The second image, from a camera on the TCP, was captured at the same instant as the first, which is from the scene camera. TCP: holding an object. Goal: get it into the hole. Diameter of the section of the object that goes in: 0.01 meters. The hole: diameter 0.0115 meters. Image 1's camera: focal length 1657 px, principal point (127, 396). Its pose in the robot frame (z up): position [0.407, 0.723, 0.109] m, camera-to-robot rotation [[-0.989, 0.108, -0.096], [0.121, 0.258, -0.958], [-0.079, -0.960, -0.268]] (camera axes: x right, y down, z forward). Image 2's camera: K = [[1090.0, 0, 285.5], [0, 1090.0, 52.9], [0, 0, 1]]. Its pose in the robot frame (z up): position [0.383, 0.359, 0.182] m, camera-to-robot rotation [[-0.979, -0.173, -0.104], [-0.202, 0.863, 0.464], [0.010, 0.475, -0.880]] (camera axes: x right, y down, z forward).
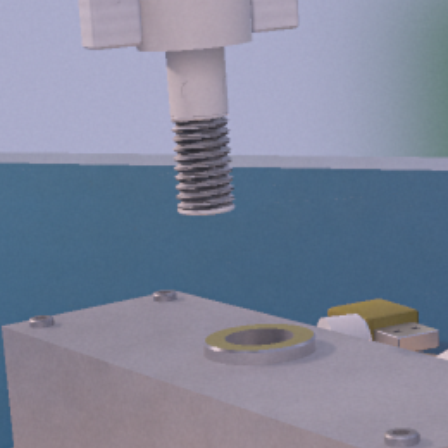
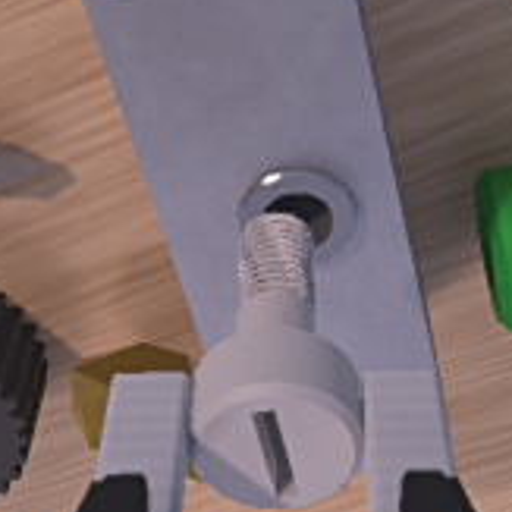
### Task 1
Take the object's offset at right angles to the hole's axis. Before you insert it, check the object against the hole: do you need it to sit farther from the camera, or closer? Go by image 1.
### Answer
Closer
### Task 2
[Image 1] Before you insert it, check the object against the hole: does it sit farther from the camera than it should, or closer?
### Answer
Farther
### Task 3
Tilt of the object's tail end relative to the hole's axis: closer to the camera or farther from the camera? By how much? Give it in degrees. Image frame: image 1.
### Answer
0.0 deg
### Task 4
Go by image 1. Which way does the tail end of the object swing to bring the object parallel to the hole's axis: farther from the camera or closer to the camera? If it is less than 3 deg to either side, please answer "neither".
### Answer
neither
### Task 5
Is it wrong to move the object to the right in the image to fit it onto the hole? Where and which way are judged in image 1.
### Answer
No
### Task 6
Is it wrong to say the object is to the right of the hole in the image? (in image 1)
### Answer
Yes
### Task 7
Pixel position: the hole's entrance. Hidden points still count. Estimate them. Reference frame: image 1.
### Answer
(259, 336)
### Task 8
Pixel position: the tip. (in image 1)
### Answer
(206, 210)
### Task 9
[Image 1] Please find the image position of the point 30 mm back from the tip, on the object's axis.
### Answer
(193, 28)
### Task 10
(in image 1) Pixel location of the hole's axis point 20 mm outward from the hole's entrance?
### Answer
(252, 216)
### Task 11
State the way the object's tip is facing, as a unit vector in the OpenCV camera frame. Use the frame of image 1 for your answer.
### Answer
[0.08, 0.96, 0.27]
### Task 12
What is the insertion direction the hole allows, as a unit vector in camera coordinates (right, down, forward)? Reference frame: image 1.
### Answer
[0.08, 0.96, 0.27]
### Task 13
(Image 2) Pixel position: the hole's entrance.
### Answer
(297, 222)
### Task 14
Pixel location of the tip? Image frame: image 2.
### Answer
(276, 240)
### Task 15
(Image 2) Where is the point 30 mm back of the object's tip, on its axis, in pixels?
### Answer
(275, 408)
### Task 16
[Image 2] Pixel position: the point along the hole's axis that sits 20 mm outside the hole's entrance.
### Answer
(300, 309)
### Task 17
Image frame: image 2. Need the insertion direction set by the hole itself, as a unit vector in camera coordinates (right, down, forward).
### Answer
[-0.01, -0.48, 0.88]
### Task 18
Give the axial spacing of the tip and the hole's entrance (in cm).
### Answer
1.99 cm
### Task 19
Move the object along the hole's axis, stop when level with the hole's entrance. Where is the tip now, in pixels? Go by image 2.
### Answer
(276, 158)
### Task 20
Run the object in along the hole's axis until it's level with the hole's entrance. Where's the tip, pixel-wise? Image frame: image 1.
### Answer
(214, 325)
